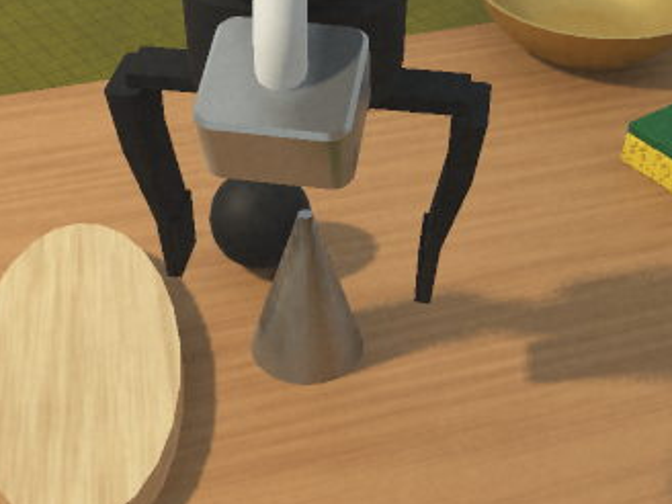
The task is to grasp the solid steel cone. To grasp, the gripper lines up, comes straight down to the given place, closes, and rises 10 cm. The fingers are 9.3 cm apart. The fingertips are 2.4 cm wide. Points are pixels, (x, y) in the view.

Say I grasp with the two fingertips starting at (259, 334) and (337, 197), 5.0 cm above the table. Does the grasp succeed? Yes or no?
Yes
